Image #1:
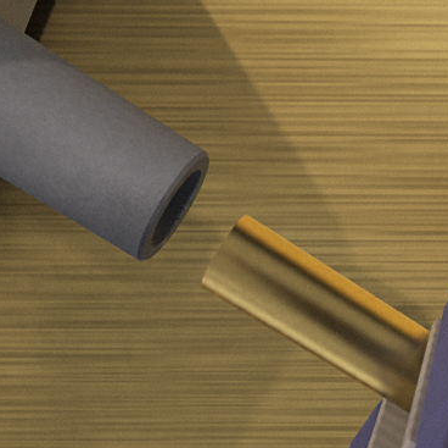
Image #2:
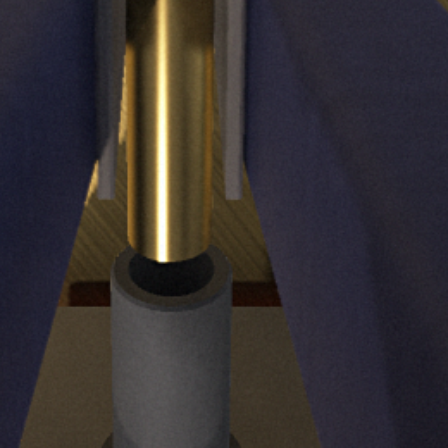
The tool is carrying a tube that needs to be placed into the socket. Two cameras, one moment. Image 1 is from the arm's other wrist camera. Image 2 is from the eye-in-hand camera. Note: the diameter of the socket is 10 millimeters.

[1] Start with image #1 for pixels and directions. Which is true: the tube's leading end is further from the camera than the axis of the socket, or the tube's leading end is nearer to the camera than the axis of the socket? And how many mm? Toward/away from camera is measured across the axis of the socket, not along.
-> 3 mm nearer

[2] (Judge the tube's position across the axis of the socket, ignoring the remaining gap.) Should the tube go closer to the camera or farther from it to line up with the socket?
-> Farther
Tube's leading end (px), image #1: (224, 251)
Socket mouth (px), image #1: (176, 208)
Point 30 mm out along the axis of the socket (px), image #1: (408, 354)
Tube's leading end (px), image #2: (169, 235)
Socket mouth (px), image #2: (171, 268)
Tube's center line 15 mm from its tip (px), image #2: (169, 114)
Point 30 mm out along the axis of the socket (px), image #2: (171, 30)
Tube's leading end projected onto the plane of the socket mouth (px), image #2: (169, 288)
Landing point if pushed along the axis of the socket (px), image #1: (165, 214)
